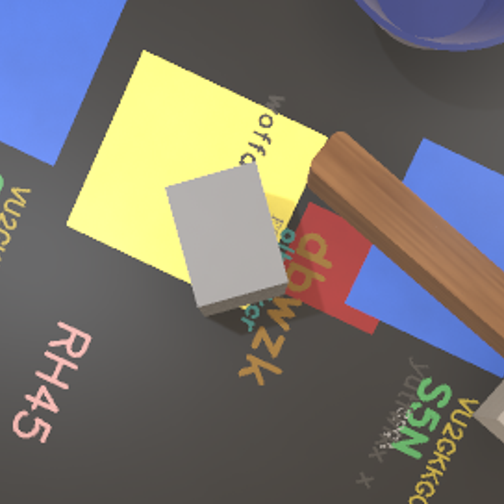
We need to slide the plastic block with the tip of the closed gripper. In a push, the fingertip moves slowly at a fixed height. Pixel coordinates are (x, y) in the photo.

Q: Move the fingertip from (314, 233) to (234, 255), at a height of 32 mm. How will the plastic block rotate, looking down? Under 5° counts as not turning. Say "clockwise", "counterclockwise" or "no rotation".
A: clockwise
